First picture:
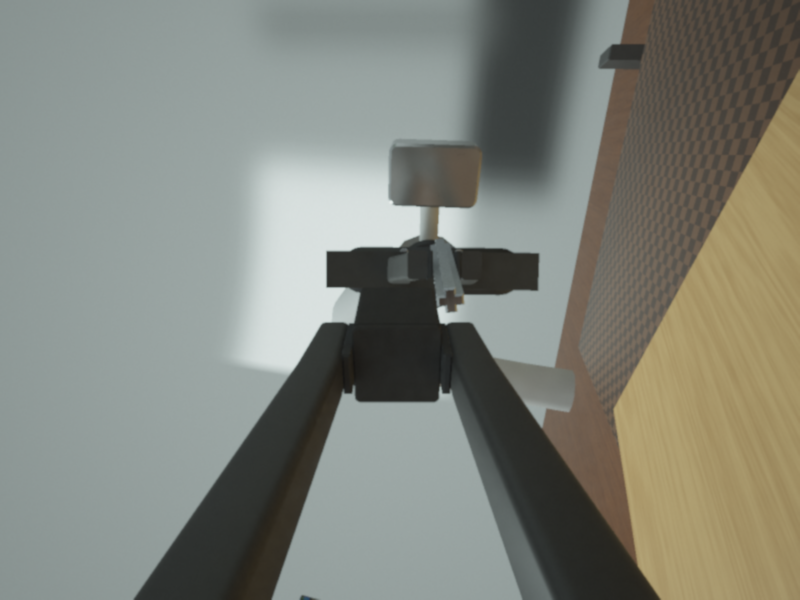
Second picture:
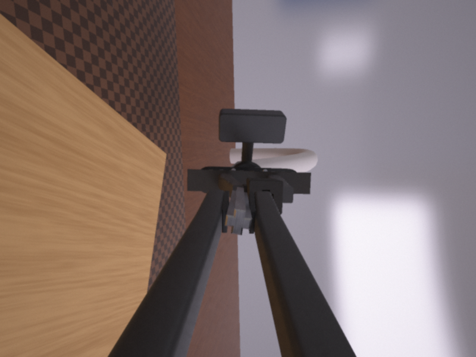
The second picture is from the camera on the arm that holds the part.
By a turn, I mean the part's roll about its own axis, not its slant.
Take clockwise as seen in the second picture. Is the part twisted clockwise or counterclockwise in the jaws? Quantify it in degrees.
clockwise, 7°

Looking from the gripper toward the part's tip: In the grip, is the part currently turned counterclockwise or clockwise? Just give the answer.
clockwise

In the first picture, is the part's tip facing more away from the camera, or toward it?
toward

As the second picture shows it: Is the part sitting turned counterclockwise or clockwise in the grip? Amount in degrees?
clockwise, 7°
